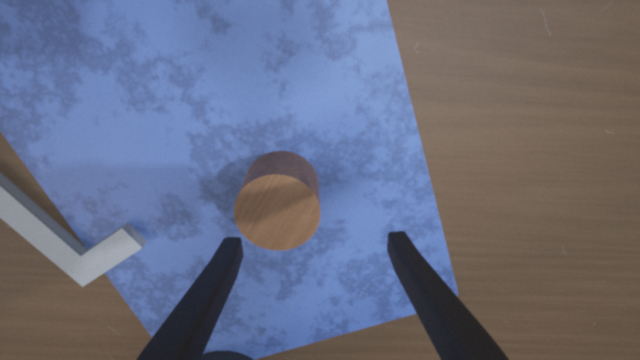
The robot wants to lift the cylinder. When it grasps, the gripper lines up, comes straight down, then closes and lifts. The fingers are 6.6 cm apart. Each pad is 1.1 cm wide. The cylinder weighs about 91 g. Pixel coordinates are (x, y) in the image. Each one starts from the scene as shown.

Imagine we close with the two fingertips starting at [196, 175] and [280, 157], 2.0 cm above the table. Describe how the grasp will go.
A finger hits the cylinder on the way in.

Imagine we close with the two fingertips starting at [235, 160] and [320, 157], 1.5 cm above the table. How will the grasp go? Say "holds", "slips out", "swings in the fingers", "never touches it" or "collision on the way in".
slips out
